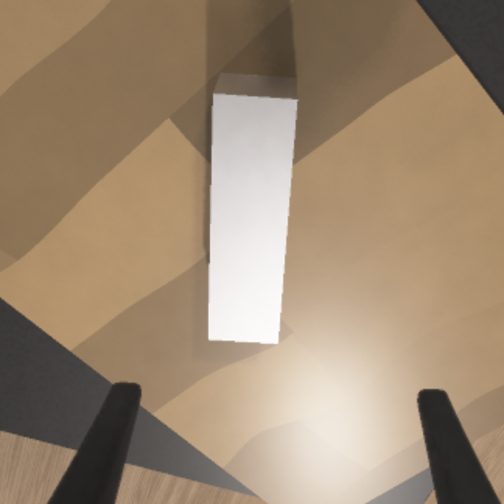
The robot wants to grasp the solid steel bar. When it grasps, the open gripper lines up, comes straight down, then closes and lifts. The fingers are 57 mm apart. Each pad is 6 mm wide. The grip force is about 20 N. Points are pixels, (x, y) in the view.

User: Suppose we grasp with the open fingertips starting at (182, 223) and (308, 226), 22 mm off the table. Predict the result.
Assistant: It's held firmly, and lifts cleanly.
